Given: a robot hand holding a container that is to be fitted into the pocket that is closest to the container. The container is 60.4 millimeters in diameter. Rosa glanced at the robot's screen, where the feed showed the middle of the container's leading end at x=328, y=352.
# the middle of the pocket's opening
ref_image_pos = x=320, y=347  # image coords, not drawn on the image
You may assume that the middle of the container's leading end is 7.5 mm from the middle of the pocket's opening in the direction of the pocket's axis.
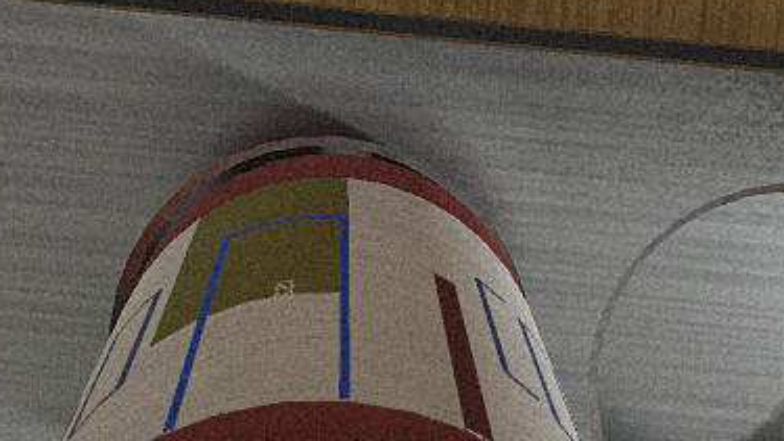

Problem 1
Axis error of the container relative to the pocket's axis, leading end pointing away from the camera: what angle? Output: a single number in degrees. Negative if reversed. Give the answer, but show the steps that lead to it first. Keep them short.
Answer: If it were straight, the container would be seen about 28° from end-on
It's seen about 27° from end-on
Its back end leans 28 - 27 = 1° toward the camera, so its leading end points away from the camera
Answer: +1
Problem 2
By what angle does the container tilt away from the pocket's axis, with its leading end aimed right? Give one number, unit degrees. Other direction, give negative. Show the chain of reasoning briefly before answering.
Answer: Leading end at x=328, y=352
20 mm back along its center line: x=325, y=431
If it were straight, that would be at x=319, y=433
The difference has a component of 5.6 px right
At about 7.76 px/mm, that's 5.6 / 7.76 = 0.7 mm
Its back end leans asin(0.7 / 20) = 2° that way, so its leading end points left
Answer: -2
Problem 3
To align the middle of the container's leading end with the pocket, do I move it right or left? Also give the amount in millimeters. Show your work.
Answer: Leading end at x=328, y=352, pocket at x=320, y=347
Gap along the axis ≈ 7.5 mm
Pushed straight in, it lands at x=330, y=328
Its miss has a component of 8.4 px right
Scale that way ≈ 6.39 px/mm
Offset = 8.4 / 6.39 = 1.3 mm
Answer: Left, 1.3 mm
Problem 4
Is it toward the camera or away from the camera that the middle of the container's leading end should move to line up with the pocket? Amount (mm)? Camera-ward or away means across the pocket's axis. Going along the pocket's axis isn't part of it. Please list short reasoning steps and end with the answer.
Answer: Leading end at x=328, y=352, pocket at x=320, y=347
Gap along the axis ≈ 7.5 mm
Pushed straight in, it lands at x=330, y=328
Its miss has a component of 20.3 px toward the camera
Scale that way ≈ 6.38 px/mm
Offset = 20.3 / 6.38 = 3.2 mm
Answer: Away, 3.2 mm
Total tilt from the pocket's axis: 2 degrees
